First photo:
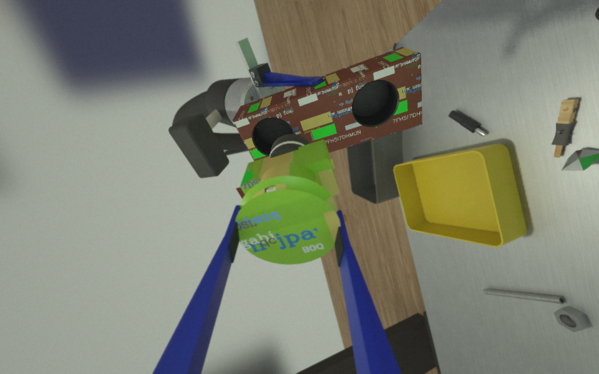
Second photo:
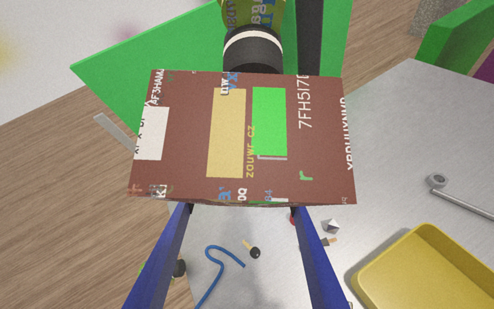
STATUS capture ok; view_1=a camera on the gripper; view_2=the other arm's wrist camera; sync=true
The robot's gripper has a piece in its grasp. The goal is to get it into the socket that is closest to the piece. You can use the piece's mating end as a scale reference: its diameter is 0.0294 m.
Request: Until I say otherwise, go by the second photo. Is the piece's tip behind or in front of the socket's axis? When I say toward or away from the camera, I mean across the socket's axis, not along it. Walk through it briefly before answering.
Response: The second photo: tip at (253, 83), socket at (240, 112)
The first photo: tip at (292, 153), socket at (273, 138)
Let g be the gap along the axis, d the offset away from the second photo's camera, and s the offset to the right in the second photo
s ≈ 5.0 mm
In the second photo it looks 13.7 mm out along the axis: 0.88 g - 0.47 d + 0.02 s = 13.7
In the first photo it looks 14.2 mm across the axis (right is positive): 0.86 d + 0.52 s = 14.2
Solving: g = 22.7 mm, d = 13.5 mm
=> behind
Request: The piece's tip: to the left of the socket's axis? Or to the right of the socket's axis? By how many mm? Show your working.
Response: Tip at (253, 83), socket at (240, 112)
Gap along the axis ≈ 22.7 mm
Pushed straight in, it lands at (251, 127)
Its miss has a component of 12.2 px to the right
Scale that way ≈ 2.41 px/mm
Offset = 12.2 / 2.41 = 5.1 mm
=> 5.1 mm right
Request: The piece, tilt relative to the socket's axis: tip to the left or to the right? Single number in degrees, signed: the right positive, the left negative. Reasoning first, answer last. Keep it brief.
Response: Tip at (253, 83)
50 mm back along its center line: (252, 5)
If it were straight, that would be at (255, 6)
The difference has a component of 3.1 px to the left
At about 1.81 px/mm, that's 3.1 / 1.81 = 1.7 mm
Its back end leans asin(1.7 / 50) = 2° that way, so its tip points to the right
=> 2
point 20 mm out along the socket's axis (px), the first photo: (271, 150)
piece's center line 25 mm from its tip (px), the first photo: (291, 172)
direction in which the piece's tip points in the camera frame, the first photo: [0.00, -0.58, 0.81]
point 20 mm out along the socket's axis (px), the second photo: (242, 68)
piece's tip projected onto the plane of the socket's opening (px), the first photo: (292, 138)
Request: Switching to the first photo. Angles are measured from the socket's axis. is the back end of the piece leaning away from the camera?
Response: no
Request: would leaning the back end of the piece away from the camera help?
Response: yes
